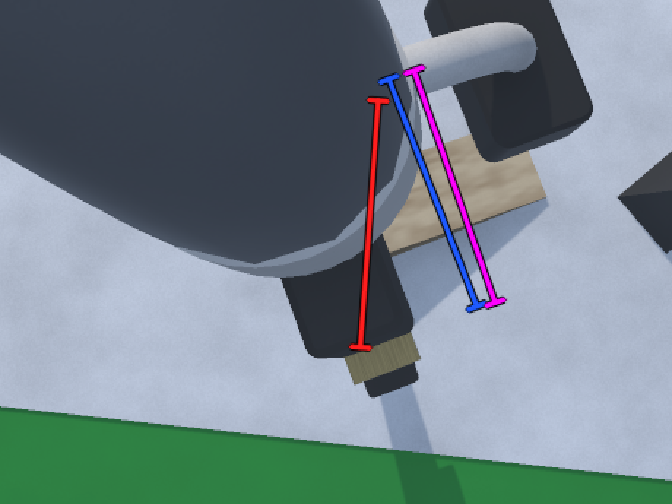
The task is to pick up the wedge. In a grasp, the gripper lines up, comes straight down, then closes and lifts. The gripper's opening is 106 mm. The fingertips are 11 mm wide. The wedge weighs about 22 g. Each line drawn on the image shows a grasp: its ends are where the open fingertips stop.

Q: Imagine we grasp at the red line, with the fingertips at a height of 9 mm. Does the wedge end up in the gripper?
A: No
